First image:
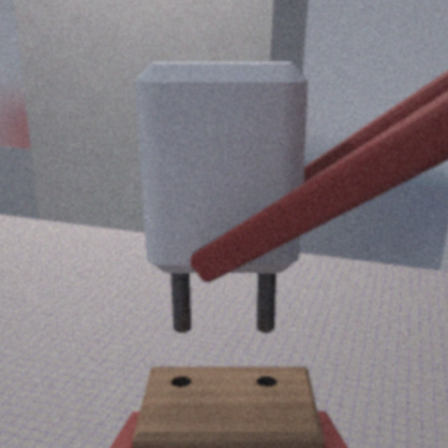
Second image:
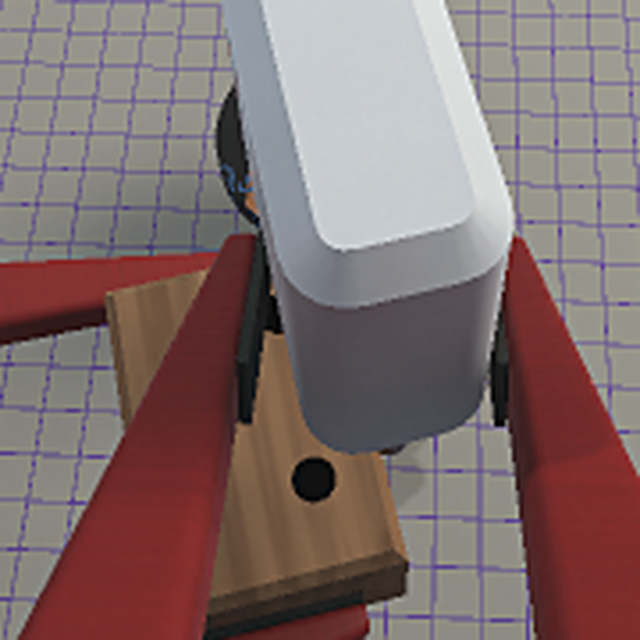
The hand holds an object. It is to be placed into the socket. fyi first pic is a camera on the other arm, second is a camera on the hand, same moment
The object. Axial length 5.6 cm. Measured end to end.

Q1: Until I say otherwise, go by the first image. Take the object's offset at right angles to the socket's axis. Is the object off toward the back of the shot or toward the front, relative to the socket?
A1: Toward the back

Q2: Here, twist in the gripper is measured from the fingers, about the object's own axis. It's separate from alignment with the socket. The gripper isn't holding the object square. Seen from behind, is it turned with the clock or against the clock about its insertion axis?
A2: It's turned against the clock.

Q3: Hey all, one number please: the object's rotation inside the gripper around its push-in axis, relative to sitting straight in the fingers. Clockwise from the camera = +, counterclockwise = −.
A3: -14°

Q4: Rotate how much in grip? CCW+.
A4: -14°
